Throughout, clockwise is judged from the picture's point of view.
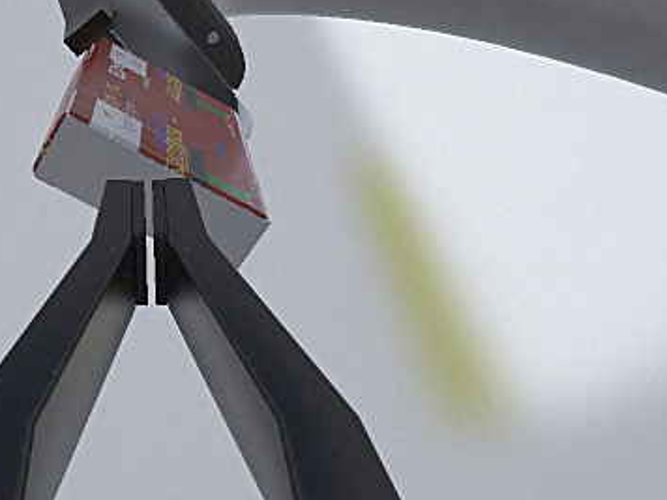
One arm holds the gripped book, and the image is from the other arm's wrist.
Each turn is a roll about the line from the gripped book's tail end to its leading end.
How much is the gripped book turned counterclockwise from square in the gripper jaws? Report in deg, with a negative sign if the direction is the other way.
21

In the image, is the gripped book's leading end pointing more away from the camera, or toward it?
Toward
